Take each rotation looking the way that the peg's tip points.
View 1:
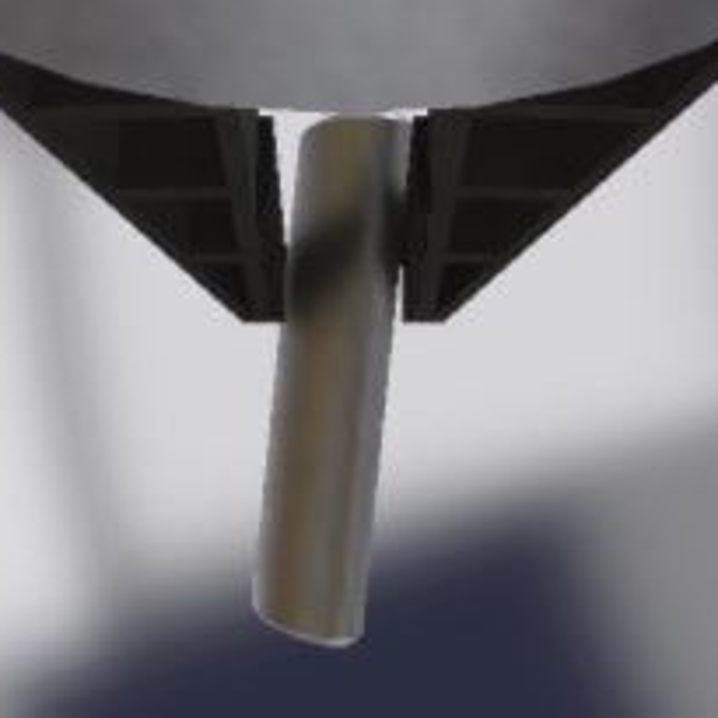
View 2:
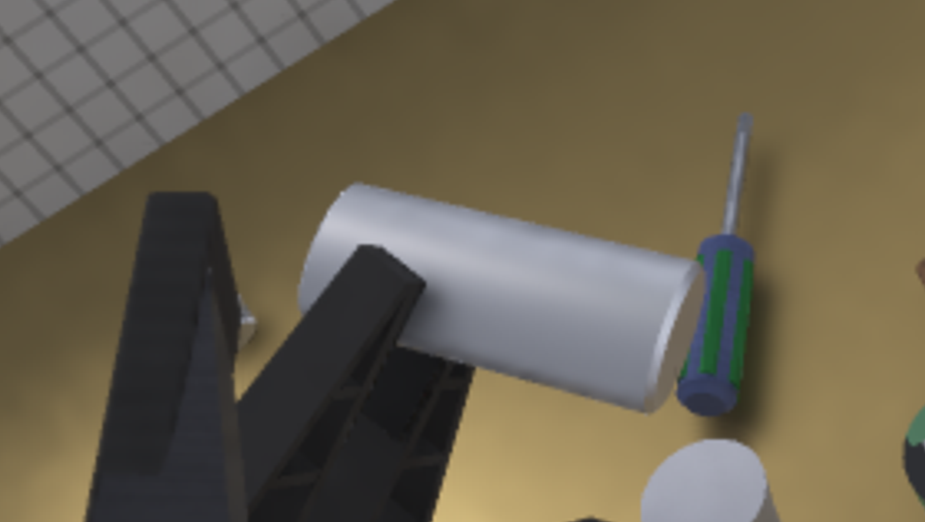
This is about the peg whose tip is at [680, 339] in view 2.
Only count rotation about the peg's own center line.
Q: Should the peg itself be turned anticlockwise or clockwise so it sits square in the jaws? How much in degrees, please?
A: 23 degrees clockwise
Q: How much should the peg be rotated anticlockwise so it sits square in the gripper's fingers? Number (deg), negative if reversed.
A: -23
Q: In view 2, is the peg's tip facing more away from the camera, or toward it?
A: Toward
